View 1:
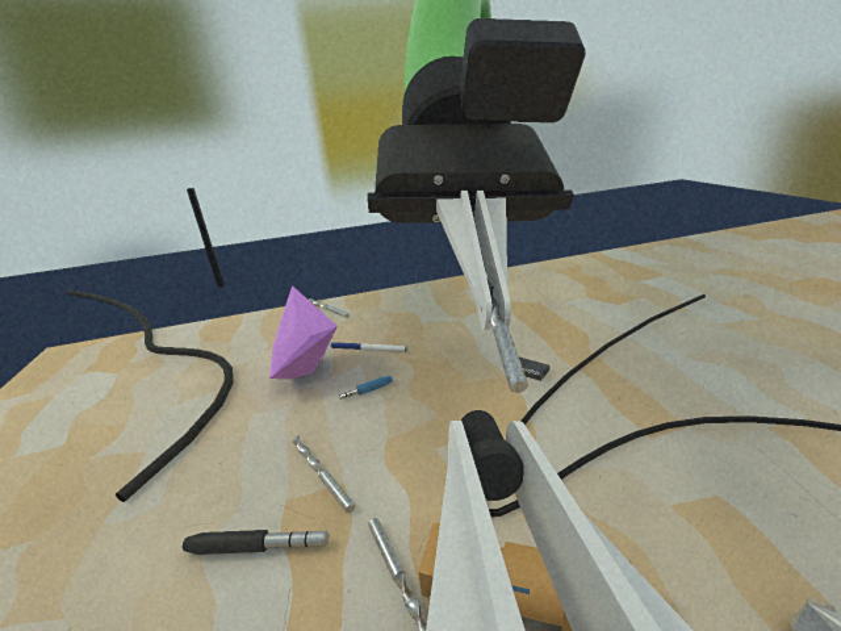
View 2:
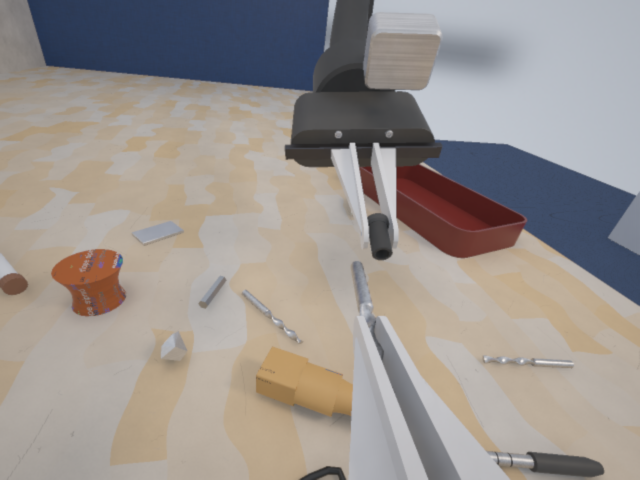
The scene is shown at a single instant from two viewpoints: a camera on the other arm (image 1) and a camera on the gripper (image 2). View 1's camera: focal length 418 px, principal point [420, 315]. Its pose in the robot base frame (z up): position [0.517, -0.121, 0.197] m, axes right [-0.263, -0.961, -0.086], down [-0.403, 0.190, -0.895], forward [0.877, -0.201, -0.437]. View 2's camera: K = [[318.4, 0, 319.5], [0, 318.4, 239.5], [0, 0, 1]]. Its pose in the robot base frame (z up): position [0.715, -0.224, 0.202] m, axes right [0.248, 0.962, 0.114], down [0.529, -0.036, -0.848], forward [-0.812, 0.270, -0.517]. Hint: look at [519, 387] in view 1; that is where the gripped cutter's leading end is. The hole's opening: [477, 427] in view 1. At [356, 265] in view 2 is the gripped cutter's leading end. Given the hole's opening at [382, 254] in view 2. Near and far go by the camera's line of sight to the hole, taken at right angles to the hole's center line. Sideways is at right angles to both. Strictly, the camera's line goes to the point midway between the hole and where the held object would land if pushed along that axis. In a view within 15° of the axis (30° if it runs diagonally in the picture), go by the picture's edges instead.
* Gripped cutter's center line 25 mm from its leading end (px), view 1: [503, 339]
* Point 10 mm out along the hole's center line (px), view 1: [471, 411]
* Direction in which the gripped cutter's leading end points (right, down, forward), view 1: [0.01, 0.53, -0.85]
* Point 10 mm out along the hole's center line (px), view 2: [385, 270]
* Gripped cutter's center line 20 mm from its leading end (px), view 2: [362, 291]
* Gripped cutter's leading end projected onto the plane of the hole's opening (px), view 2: [354, 245]
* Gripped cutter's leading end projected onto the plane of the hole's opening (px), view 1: [531, 403]
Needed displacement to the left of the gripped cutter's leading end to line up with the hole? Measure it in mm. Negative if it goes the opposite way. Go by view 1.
16
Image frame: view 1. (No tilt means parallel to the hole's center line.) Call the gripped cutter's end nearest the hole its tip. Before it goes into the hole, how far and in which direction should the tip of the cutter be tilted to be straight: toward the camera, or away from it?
18° toward the camera
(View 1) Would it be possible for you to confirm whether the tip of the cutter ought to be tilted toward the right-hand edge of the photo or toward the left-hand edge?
It ought to be tilted toward the right-hand edge.
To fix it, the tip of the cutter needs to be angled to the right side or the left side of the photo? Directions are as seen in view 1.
It needs to be angled to the right side.
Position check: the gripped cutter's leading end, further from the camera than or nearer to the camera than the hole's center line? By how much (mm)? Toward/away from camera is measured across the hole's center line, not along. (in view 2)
Nearer, 10 mm
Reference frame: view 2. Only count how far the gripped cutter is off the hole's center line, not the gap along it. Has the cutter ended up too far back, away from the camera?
No
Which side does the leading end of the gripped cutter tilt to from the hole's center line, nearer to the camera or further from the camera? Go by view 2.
Further
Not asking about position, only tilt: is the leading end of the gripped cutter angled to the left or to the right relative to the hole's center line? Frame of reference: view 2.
Left
